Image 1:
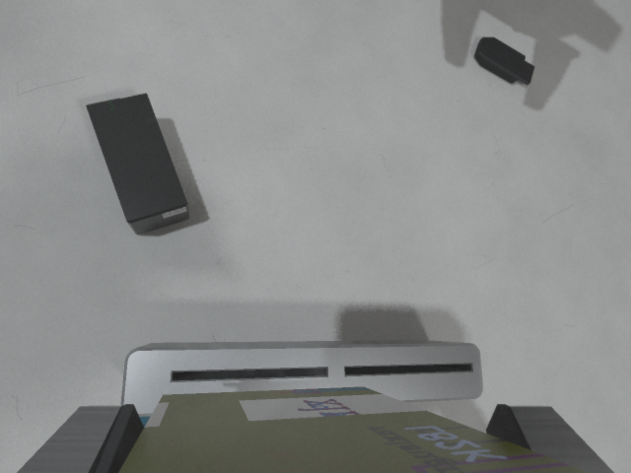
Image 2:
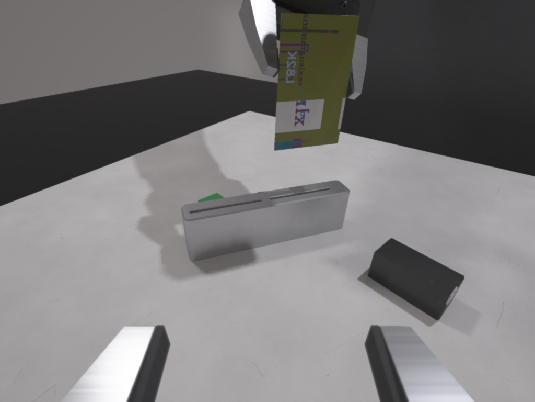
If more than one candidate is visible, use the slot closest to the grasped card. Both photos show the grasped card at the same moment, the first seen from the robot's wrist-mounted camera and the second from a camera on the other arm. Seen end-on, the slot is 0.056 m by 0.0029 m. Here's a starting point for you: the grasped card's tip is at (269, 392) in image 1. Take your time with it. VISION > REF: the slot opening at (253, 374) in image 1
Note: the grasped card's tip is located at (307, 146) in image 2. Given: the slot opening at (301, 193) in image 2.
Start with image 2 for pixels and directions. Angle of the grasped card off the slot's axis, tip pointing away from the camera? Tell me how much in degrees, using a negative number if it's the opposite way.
0
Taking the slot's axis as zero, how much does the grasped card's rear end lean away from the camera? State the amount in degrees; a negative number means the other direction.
0
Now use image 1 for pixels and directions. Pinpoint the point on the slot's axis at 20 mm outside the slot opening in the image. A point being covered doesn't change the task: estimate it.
(260, 381)
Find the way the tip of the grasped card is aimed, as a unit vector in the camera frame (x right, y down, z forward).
[-0.26, 0.20, 0.94]
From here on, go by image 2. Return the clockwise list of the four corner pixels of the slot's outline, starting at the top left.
(269, 197), (329, 187), (331, 189), (270, 199)
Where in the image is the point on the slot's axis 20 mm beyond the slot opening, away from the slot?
(303, 171)
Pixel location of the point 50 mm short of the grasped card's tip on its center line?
(315, 77)
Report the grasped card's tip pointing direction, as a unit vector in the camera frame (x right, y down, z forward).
[-0.04, 0.84, 0.54]
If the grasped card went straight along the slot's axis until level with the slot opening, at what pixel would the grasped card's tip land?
(301, 193)
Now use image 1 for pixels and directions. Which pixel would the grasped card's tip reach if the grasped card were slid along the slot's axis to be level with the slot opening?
(251, 374)
